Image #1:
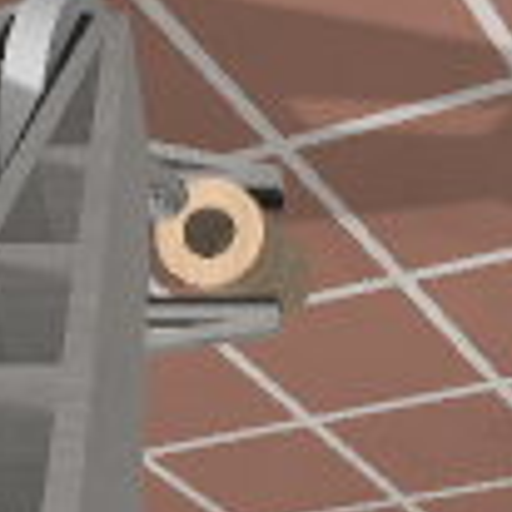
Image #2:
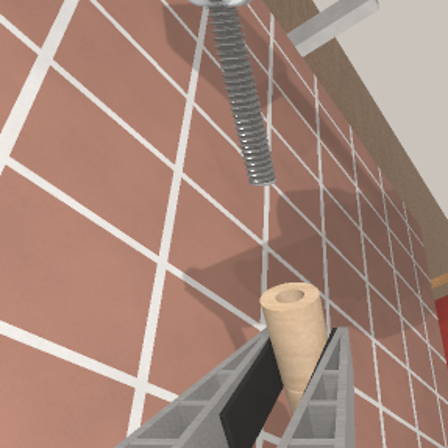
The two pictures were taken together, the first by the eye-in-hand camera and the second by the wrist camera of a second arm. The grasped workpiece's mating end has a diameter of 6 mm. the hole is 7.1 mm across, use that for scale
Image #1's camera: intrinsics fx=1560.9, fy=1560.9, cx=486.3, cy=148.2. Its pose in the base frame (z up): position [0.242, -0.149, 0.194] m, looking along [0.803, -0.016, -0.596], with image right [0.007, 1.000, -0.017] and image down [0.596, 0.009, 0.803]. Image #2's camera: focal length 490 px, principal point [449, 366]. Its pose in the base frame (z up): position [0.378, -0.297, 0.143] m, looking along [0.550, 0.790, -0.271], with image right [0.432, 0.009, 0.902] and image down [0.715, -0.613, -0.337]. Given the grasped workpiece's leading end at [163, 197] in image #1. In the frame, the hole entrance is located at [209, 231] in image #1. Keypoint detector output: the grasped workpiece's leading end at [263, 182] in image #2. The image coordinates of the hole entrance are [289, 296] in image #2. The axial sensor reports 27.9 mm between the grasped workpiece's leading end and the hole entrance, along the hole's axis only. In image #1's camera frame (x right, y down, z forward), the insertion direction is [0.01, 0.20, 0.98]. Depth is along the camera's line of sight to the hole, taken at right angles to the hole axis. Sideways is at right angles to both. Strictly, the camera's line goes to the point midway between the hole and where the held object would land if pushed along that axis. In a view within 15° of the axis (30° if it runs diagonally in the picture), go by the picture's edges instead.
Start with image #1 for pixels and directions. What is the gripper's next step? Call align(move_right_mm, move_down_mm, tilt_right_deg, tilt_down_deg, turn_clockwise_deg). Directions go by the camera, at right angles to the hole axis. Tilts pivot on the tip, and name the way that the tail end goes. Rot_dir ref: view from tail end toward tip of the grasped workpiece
align(0.0, 0.0, 0, 0, 0)
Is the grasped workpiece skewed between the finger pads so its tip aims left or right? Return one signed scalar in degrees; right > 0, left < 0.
0
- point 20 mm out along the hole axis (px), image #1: [178, 207]
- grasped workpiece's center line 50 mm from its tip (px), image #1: [35, 98]
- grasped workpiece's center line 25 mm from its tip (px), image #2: [230, 43]
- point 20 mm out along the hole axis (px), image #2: [271, 217]
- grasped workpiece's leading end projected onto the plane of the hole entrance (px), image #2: [289, 296]
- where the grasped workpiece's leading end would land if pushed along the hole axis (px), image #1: [209, 231]
